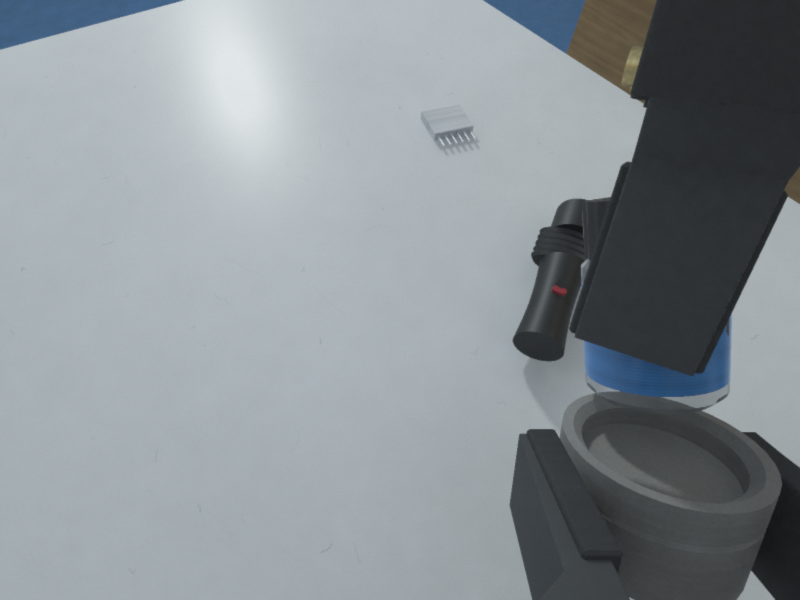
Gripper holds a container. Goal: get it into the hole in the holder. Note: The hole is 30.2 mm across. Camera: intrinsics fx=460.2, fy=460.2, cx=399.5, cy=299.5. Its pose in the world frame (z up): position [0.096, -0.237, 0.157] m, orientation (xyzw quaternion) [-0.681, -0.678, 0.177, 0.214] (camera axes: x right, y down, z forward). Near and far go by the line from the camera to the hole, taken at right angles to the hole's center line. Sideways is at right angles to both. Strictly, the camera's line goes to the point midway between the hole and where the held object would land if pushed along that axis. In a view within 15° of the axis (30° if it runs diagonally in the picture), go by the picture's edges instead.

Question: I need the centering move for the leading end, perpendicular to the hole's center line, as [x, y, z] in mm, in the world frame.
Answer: [8.9, -3.7, 7.1]
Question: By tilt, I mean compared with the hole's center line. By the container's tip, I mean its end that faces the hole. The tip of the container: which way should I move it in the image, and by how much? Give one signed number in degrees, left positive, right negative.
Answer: 11°
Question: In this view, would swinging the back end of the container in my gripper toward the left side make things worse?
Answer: Yes
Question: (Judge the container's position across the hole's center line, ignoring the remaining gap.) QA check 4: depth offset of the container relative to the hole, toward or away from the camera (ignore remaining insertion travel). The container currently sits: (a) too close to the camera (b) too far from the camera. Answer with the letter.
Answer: b
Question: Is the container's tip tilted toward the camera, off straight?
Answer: Yes.
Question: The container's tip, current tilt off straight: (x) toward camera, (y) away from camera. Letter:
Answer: x
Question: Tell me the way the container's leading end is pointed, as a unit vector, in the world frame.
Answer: [0.72, 0.14, -0.68]
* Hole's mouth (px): (662, 440)
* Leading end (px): (653, 390)
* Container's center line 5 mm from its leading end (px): (652, 368)
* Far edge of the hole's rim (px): (669, 407)
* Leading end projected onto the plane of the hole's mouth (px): (648, 409)
